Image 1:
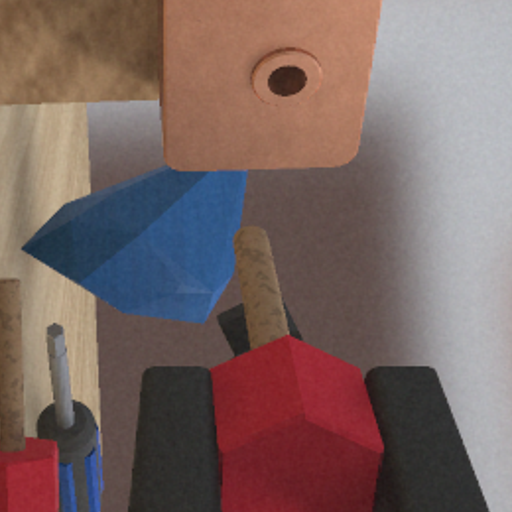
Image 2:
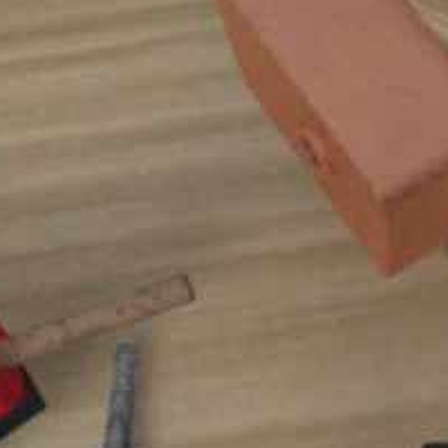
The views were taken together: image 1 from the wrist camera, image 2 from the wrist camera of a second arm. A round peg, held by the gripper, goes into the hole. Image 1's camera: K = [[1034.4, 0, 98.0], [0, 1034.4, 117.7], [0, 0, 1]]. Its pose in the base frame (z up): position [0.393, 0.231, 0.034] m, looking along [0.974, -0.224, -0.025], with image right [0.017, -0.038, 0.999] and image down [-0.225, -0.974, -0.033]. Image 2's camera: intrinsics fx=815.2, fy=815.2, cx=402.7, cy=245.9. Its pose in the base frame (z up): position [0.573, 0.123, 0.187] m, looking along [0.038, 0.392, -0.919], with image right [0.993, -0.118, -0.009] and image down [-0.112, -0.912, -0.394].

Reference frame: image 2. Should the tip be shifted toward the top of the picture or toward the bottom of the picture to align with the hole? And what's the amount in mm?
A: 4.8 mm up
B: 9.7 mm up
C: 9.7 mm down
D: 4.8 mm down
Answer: B

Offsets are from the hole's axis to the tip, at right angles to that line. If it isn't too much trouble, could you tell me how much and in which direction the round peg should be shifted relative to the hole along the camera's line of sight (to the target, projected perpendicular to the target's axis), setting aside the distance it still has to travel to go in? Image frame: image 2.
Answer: 5.5 mm toward the camera

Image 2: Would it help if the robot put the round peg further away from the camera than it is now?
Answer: No

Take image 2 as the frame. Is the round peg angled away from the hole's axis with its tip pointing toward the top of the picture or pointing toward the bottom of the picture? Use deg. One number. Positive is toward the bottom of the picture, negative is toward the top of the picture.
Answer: 11

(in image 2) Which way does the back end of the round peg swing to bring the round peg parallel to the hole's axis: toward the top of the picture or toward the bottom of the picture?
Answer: Down

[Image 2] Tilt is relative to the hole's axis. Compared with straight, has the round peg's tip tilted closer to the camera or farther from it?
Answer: Closer to the camera.

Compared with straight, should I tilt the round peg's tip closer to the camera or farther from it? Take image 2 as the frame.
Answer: Farther from the camera.
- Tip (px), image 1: (250, 239)
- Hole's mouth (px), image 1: (287, 81)
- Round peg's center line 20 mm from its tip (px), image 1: (266, 323)
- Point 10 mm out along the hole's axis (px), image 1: (295, 119)
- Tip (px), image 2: (190, 287)
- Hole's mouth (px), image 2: (310, 151)
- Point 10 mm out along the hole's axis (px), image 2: (261, 180)
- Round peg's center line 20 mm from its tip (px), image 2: (79, 326)
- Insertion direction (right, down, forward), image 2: [0.83, -0.52, 0.21]
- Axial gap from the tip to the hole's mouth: 30.0 mm
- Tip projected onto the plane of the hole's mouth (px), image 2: (333, 201)
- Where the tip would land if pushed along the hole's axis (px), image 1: (230, 111)

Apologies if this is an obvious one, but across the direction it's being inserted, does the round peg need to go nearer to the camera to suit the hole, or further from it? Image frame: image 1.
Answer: nearer

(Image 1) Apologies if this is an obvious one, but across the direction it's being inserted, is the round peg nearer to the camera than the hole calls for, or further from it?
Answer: further
